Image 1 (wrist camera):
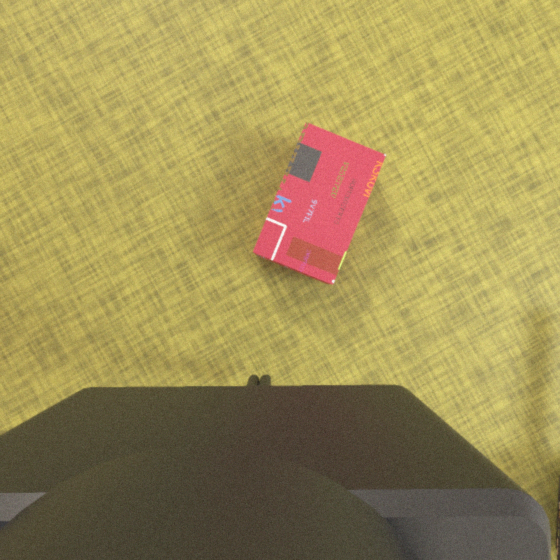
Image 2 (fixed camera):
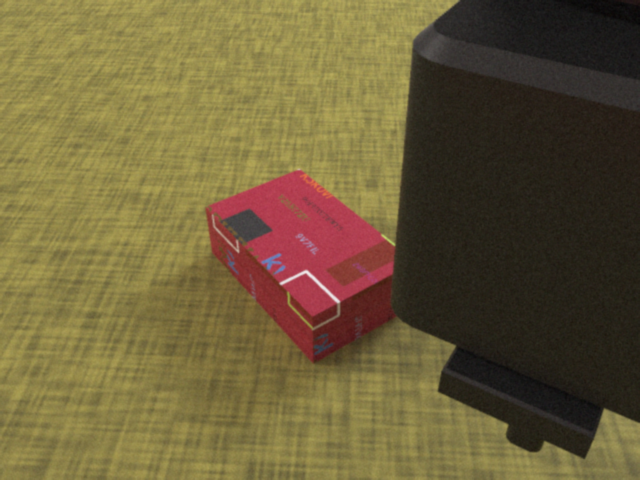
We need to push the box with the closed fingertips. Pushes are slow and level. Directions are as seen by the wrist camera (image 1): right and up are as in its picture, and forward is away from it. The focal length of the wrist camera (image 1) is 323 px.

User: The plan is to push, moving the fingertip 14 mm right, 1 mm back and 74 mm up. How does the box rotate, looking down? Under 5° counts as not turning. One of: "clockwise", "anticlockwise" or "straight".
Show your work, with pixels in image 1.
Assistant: The push goes from [259, 383] to [288, 234].
In image 1, it goes mostly up.
The center of mass is at [316, 208].
The push's line passes left of the center of mass.
Pushing up, left of the center of mass, turns it clockwise.
Answer: clockwise

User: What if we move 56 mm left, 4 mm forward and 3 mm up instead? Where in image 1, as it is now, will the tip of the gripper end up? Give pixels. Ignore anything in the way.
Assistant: [150, 374]
